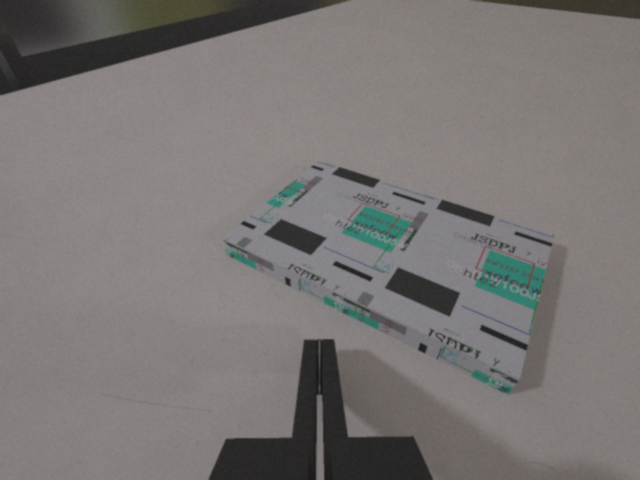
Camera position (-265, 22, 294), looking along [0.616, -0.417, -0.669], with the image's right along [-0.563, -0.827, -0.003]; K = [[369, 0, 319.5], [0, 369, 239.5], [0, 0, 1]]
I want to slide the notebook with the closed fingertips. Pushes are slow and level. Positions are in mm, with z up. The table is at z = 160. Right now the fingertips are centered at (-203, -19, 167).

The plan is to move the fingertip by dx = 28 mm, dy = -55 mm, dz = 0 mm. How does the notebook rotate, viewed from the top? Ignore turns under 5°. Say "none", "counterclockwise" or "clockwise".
none

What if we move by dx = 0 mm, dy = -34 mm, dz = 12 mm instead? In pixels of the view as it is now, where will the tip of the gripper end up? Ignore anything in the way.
(389, 297)

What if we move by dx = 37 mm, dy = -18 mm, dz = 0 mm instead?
(306, 277)

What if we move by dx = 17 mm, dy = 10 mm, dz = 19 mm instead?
(270, 308)
